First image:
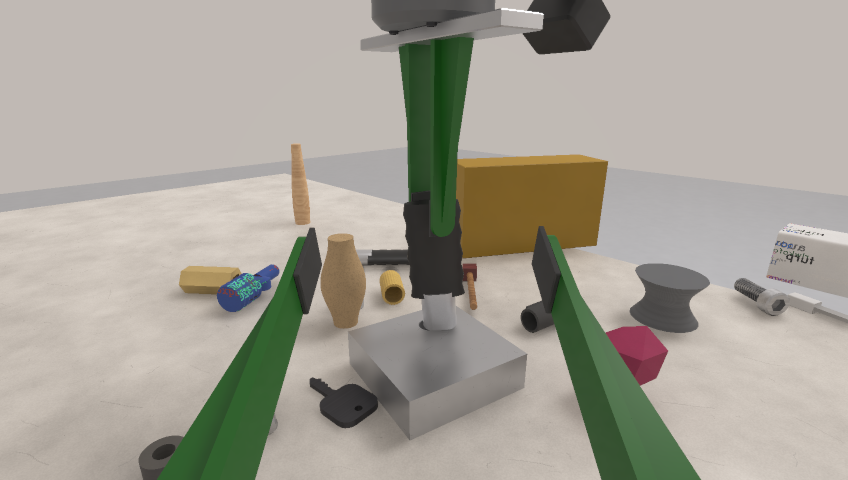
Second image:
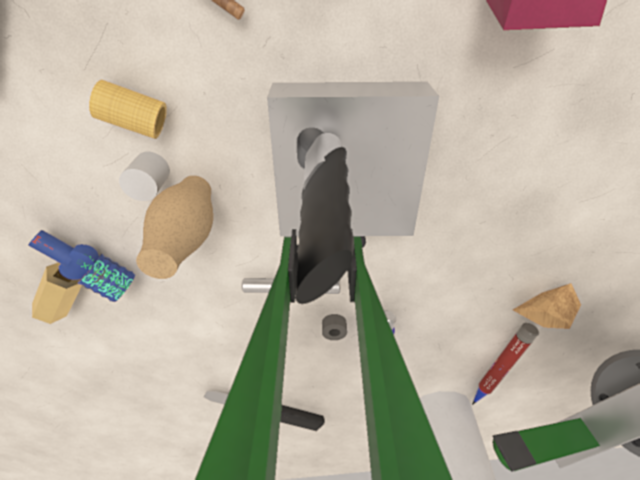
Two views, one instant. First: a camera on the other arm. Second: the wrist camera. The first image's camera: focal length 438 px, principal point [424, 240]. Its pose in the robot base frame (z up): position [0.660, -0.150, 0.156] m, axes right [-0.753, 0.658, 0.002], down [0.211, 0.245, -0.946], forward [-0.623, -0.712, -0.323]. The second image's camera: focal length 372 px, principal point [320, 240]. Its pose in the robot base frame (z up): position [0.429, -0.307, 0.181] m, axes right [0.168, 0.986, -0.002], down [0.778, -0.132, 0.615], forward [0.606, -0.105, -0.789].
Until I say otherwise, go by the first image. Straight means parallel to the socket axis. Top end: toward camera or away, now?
toward

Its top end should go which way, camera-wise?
Away from the camera.
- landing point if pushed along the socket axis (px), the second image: [323, 150]
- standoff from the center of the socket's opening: 0.9 mm
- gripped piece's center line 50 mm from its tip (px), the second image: [322, 222]

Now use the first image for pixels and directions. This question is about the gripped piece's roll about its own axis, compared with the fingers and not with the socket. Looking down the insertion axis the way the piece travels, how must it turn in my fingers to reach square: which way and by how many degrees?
Counterclockwise, 32 degrees

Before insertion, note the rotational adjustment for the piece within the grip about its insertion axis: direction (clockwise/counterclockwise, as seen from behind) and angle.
Counterclockwise, 32°

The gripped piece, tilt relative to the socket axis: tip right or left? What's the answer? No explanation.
right

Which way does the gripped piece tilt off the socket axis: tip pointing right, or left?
right

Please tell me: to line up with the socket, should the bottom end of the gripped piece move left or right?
left
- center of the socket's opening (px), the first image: [435, 322]
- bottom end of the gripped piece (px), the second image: [323, 151]
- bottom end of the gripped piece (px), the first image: [440, 324]

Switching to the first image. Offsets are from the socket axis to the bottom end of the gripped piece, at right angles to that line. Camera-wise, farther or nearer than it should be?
Nearer

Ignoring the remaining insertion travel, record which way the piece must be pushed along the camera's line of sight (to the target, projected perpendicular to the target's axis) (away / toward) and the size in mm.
Away, 4.1 mm
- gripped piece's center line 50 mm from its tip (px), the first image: [434, 247]
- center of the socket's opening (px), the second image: [312, 150]
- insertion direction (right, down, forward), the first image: [0.00, 0.95, 0.32]

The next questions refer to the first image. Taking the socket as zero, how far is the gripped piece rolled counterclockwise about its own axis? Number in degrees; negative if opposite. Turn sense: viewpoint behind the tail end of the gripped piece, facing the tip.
-32
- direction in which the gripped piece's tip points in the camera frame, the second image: [0.01, -0.68, 0.73]
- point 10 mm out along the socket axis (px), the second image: [311, 160]
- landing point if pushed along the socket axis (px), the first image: [440, 326]

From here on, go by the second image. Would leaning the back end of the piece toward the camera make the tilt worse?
No

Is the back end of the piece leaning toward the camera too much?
No
